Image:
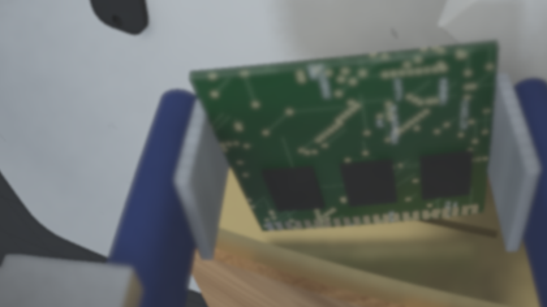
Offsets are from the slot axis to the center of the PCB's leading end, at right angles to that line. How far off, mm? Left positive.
4 mm
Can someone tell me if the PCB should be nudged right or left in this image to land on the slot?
It should be nudged right.
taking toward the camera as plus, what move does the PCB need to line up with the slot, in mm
-5 mm
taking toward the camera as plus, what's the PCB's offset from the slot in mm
+5 mm
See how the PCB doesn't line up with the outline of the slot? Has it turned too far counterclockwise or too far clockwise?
counterclockwise
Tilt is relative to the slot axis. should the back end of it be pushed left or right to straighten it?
right
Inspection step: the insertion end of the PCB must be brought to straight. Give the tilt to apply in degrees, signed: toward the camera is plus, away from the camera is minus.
6°
